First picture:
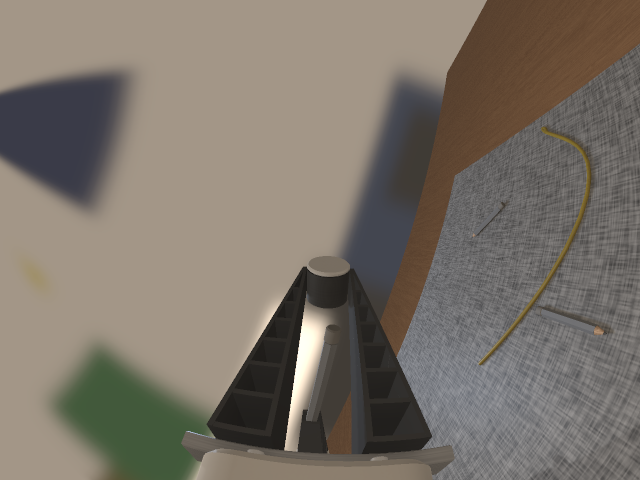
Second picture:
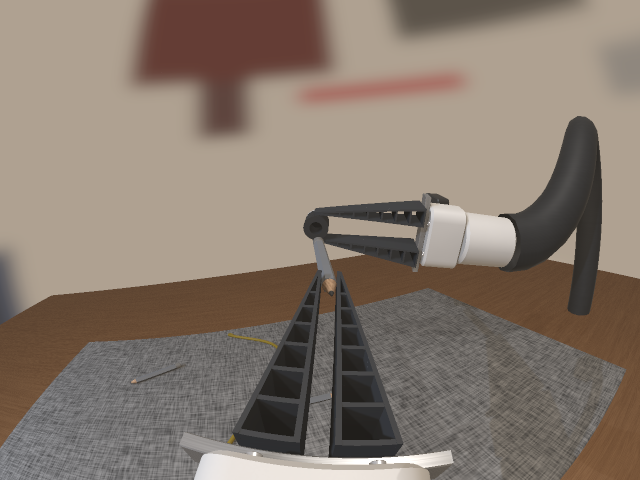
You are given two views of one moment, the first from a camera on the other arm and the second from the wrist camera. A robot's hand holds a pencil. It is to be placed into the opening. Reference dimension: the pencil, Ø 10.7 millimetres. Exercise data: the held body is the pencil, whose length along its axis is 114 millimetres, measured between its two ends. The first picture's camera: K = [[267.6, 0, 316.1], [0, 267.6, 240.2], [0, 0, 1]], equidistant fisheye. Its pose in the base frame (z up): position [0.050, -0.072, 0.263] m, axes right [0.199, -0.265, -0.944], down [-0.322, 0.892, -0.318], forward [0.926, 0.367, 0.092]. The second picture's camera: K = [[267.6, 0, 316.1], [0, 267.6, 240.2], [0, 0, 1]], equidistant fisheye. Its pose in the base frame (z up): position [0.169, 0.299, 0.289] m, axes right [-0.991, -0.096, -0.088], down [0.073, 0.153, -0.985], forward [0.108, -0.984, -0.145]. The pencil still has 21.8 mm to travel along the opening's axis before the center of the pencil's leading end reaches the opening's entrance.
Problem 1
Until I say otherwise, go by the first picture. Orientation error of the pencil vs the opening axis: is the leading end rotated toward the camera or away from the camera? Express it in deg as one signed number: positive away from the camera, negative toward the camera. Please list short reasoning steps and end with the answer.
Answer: Leading end at (334, 327)
50 mm back along its center line: (321, 380)
If it were straight, that would be at (330, 375)
The difference has a component of 6.1 px toward the camera
At about 0.93 px/mm, that's 6.1 / 0.93 = 6.6 mm
Its rear end leans asin(6.6 / 50) = 8° that way, so its leading end points away from the camera
So: 8
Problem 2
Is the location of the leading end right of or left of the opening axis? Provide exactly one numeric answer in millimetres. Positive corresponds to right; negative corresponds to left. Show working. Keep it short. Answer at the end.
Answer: Leading end at (334, 327), opening at (327, 297)
Gap along the axis ≈ 21.8 mm
Pushed straight in, it lands at (335, 301)
Its miss has a component of 9.1 px right
Scale that way ≈ 1.54 px/mm
Offset = 9.1 / 1.54 = 5.9 mm
So: 5.9
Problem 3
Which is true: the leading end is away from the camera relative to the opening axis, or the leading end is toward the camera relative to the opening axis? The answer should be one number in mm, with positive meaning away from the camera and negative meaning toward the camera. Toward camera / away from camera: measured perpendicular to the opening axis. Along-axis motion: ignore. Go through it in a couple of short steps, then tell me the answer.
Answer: The first picture: leading end at (334, 327), opening at (327, 297)
The second picture: leading end at (318, 241), opening at (315, 228)
Let g be the gap along the axis, d the offset away from the first picture's camera, and s the offset to the right in the first picture
s ≈ 5.9 mm
In the first picture it looks 20.8 mm out along the axis: 0.85 g - 0.52 d + 0.01 s = 20.8
In the second picture it looks 5.1 mm across the axis (right is positive): -0.98 d + 0.18 s = 5.1
Solving: g = 21.9 mm, d = -4.1 mm
So: -4.1
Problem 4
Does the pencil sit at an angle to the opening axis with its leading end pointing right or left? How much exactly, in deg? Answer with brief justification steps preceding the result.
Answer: Leading end at (334, 327)
50 mm back along its center line: (321, 380)
If it were straight, that would be at (330, 375)
The difference has a component of 8.5 px left
At about 1.29 px/mm, that's 8.5 / 1.29 = 6.6 mm
Its rear end leans asin(6.6 / 50) = 8° that way, so its leading end points right
So: 8 deg right
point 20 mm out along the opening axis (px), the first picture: (325, 321)
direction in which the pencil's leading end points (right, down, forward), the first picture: [0.16, -0.96, -0.21]
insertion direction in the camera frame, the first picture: [0.02, -0.94, -0.33]
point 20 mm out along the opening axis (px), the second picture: (314, 235)
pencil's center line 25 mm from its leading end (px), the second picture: (320, 249)
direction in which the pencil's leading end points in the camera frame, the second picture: [-0.06, -0.27, 0.96]
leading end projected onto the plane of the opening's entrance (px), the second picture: (319, 233)
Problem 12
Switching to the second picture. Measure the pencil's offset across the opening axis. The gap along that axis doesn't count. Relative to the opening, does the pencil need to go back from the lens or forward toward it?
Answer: Forward toward the lens, 5.2 mm.
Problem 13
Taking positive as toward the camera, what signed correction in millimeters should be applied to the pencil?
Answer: +5.2 mm
